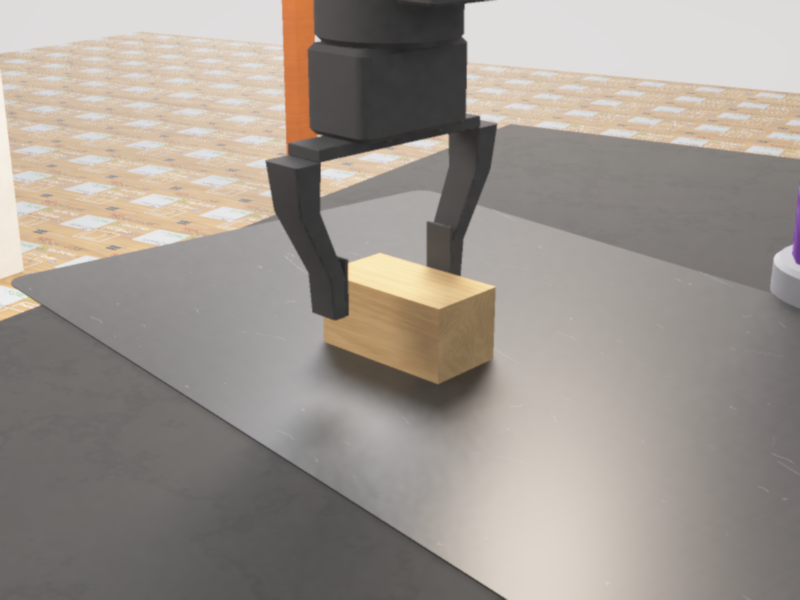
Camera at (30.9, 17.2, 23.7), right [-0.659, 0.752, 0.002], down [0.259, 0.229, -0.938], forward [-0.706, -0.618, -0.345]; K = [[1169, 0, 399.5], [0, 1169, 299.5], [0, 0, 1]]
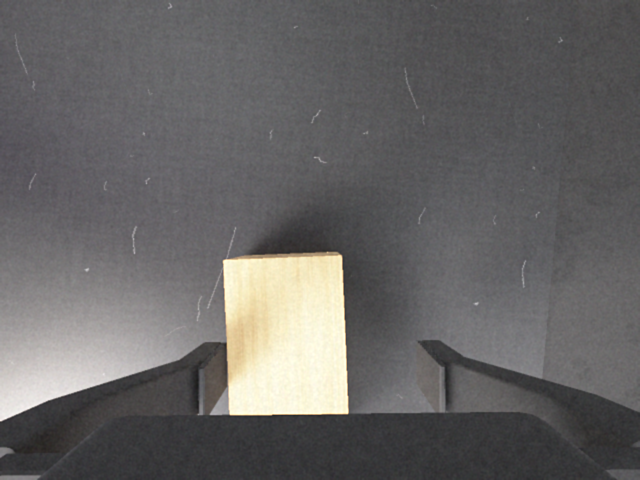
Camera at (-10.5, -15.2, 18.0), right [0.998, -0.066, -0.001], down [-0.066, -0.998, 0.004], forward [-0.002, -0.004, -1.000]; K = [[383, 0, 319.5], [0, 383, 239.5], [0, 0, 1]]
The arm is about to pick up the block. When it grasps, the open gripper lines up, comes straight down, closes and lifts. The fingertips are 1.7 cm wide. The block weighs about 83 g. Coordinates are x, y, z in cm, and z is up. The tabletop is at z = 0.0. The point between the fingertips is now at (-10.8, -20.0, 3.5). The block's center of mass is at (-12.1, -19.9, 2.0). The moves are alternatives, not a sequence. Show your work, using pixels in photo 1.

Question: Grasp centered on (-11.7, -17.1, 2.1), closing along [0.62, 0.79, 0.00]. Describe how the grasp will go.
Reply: Open fingertips: (429, 302) and (461, 354)
Their height above the table: 2.1 cm
Way in: a finger hits the block at (414, 270).
Answer: A finger hits the block on the way in.

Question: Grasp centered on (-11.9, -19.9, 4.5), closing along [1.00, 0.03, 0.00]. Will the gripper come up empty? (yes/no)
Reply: Open fingertips: (359, 288) and (448, 253)
Their height above the table: 4.5 cm
Way in: clear.
Between the pads: nothing. They close 0.5 cm short of it.
Answer: yes

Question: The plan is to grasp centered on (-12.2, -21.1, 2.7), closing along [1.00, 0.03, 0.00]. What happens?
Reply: Open fingertips: (346, 313) and (434, 277)
Their height above the table: 2.7 cm
Way in: clear.
The fingers overlap it by 1.2 cm from their tips.
Width at the pads: 4.4 cm
Once gripped, the pads press on it head-on.
Weight: about 83 g
Center of mass: (407, 314), 1.1 cm horizontally from the middle of where it's gripped
The pads can hold that.
Answer: It's held firmly, and lifts cleanly.

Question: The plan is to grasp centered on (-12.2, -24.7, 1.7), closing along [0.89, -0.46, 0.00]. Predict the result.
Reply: Open fingertips: (278, 305) and (403, 289)
Their height above the table: 1.7 cm
Way in: clear.
The fingers overlap it by 2.2 cm from their tips.
They meet a corner or a slope.
That's too steep for friction to hold.
Answer: It slips out as the fingers close.
